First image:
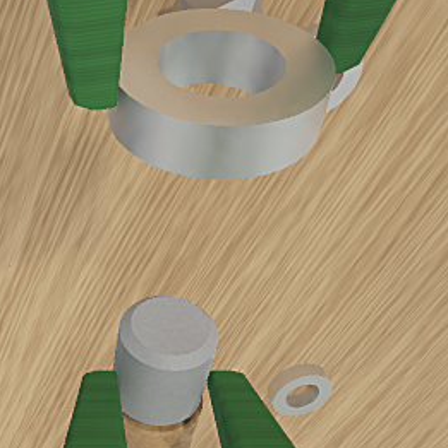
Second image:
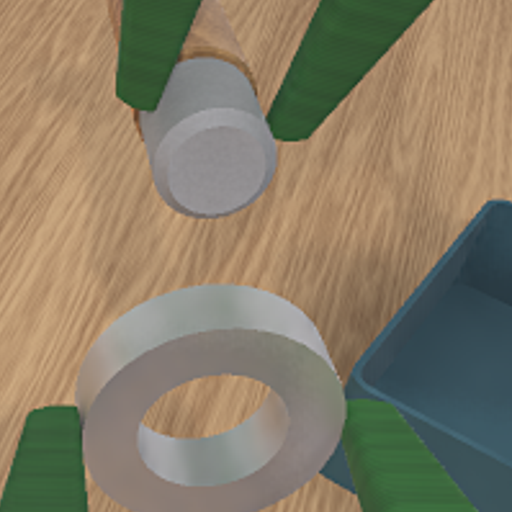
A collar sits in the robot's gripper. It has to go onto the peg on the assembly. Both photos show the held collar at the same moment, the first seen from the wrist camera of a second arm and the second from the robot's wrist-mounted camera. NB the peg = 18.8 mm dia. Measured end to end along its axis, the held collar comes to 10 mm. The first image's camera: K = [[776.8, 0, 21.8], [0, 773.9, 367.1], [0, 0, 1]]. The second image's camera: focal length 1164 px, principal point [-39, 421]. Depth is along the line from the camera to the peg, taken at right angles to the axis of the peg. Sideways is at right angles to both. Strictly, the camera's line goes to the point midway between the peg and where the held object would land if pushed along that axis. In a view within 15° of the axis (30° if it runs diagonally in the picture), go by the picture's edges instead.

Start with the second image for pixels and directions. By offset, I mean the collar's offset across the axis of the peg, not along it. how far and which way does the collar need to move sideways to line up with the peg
10.3 mm right
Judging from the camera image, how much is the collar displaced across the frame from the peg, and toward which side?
10.3 mm toward the left
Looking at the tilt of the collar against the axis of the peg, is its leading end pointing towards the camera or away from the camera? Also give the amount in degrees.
towards, 2°
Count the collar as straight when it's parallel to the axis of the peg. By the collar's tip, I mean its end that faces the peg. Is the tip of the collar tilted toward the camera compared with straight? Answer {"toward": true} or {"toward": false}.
{"toward": true}
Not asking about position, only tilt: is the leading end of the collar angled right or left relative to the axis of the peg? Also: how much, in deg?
left, 1°
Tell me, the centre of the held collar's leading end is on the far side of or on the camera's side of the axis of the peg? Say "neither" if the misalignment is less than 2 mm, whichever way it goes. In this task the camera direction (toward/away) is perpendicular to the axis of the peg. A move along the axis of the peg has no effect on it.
far side
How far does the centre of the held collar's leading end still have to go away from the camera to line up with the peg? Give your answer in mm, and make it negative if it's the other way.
-10.2
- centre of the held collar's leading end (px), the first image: [211, 116]
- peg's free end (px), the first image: [170, 324]
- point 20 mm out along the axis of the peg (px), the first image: [188, 246]
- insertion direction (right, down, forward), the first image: [0.00, 0.61, 0.79]
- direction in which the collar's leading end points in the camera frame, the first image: [0.04, 0.63, 0.78]
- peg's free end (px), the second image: [216, 171]
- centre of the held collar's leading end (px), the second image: [199, 385]
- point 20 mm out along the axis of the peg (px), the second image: [239, 241]
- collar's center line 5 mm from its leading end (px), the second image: [206, 410]
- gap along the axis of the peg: 35.4 mm
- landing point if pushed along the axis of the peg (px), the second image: [166, 246]
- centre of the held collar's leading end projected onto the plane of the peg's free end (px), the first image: [177, 271]
